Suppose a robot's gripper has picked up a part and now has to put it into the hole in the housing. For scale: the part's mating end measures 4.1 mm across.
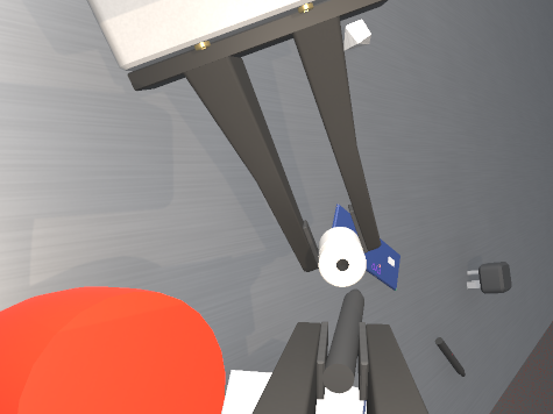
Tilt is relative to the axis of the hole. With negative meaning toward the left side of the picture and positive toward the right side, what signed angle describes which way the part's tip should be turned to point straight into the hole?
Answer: -7°
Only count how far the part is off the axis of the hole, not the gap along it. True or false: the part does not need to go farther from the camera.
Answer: True
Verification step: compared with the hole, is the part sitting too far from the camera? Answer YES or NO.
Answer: YES
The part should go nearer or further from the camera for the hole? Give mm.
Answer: Nearer, 4.3 mm.
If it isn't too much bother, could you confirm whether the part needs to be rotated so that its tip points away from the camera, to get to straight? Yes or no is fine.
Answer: No
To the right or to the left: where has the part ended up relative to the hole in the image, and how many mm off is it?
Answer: To the right, 2.5 mm
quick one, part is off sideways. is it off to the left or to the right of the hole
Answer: to the right
